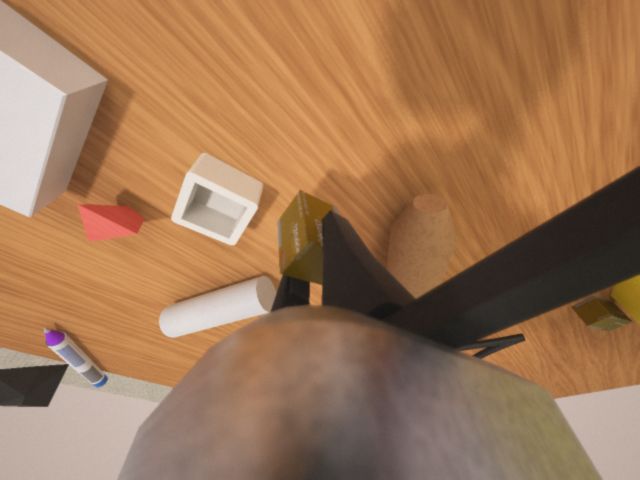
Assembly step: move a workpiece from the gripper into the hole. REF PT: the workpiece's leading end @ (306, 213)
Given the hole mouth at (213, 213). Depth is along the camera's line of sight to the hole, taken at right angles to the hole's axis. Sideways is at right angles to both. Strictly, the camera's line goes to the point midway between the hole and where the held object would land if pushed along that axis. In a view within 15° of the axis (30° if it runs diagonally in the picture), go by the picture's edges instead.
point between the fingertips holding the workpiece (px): (315, 238)
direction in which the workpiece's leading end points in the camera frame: [-0.14, -0.71, 0.69]
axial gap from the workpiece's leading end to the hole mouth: 10.7 mm
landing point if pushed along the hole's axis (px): (307, 198)
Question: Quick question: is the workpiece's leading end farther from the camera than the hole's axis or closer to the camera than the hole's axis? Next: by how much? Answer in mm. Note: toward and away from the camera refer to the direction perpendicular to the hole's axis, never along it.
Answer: closer, 22.7 mm
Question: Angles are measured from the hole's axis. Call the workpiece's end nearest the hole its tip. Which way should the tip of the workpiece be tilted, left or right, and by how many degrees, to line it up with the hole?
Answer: Right, 8 degrees
